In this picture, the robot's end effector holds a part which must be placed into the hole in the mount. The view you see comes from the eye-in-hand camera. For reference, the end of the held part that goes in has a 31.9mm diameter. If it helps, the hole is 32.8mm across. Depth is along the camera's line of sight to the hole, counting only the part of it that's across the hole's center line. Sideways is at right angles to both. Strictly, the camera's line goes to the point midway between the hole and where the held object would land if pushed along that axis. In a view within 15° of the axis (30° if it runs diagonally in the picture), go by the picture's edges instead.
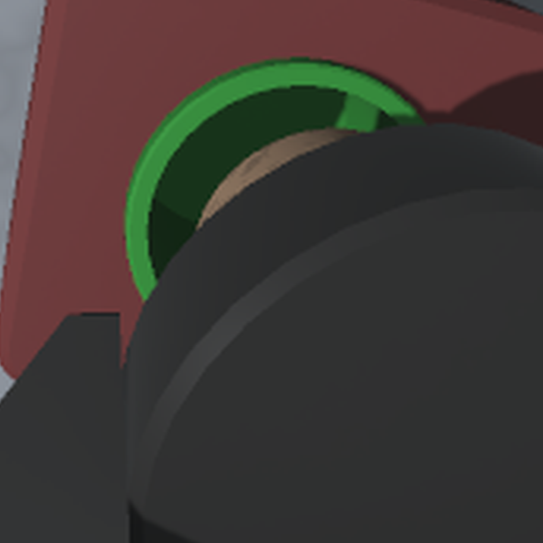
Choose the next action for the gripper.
Shift the part 1.4 mm left. Then guide it straight in.
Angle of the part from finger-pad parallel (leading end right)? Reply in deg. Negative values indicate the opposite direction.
0
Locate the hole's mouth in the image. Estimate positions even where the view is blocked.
[294, 229]
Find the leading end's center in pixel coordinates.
[324, 257]
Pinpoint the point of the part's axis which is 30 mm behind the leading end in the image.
[415, 425]
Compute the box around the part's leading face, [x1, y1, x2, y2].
[193, 128, 449, 371]
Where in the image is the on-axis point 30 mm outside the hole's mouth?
[369, 374]
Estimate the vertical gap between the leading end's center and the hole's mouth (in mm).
8.7 mm
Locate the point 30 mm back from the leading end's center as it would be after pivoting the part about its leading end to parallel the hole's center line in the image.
[415, 425]
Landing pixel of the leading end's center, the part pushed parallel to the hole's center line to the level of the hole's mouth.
[305, 223]
